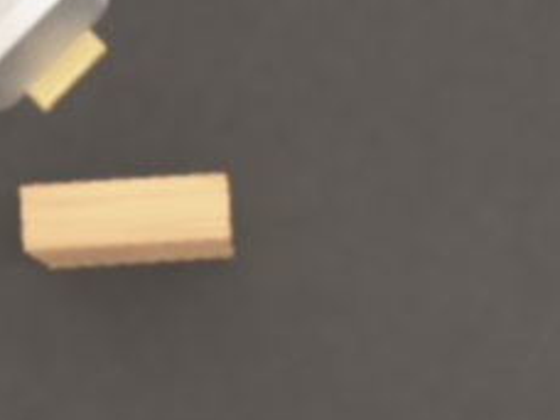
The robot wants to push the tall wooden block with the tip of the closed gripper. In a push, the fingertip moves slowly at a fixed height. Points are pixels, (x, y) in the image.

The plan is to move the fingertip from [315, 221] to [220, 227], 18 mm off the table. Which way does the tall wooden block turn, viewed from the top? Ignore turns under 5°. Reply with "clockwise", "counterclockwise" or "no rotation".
no rotation
